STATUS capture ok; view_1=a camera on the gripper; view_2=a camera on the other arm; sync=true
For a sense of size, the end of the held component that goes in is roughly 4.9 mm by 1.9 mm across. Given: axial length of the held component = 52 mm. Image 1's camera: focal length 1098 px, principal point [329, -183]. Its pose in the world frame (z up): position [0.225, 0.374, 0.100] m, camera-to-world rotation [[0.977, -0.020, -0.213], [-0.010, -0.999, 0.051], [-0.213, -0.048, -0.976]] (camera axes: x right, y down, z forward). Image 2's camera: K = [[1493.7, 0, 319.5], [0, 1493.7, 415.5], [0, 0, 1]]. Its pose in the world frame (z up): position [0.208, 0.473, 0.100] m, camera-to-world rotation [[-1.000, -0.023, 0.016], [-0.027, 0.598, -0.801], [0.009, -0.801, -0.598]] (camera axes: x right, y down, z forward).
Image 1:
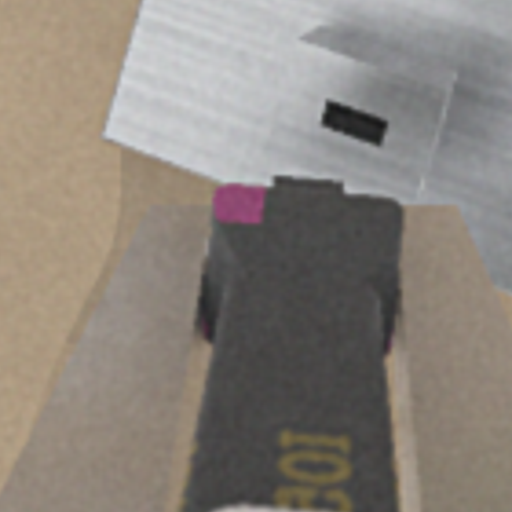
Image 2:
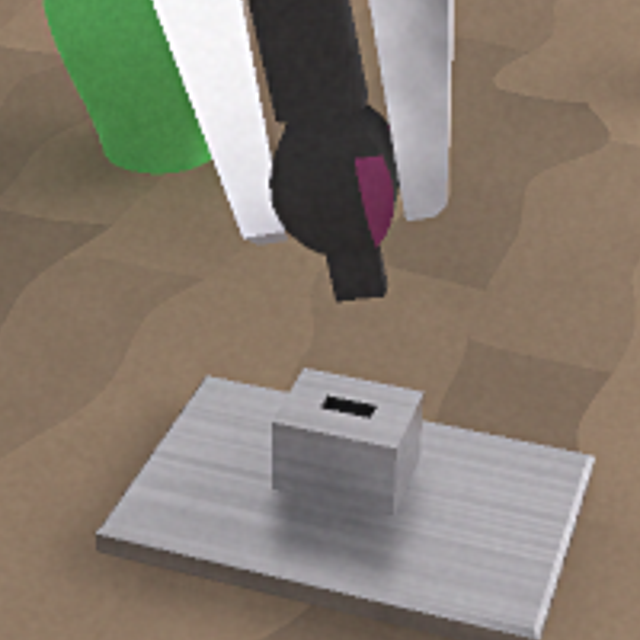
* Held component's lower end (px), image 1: [307, 190]
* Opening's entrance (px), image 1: [354, 123]
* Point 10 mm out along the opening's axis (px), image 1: [327, 154]
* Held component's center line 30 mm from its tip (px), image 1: [293, 444]
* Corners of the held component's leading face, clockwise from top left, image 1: [273, 174], [343, 180], [341, 207], [270, 201]
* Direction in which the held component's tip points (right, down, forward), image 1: [0.00, -0.02, 1.00]
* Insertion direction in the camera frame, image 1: [0.21, 0.05, 0.98]
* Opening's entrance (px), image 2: [348, 406]
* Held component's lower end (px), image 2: [362, 294]
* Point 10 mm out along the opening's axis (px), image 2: [350, 322]
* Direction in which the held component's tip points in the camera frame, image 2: [0.20, 0.83, 0.52]
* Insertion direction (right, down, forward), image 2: [-0.01, 0.80, 0.60]
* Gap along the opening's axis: 11.8 mm
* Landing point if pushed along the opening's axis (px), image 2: [359, 394]
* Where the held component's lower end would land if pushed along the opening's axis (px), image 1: [341, 149]

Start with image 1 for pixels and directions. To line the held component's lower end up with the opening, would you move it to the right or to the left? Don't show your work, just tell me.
Right

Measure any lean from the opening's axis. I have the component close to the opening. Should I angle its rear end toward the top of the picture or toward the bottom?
Top

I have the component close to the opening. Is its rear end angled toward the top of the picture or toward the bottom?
Bottom

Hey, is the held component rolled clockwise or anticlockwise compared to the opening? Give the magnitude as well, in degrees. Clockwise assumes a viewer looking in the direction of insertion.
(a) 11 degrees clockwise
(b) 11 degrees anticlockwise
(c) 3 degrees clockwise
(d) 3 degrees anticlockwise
b

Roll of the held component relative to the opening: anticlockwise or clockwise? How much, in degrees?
Anticlockwise, 11 degrees

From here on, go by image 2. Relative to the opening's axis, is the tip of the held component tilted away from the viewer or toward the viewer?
Toward

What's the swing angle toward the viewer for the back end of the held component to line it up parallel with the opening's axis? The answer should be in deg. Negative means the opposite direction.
4
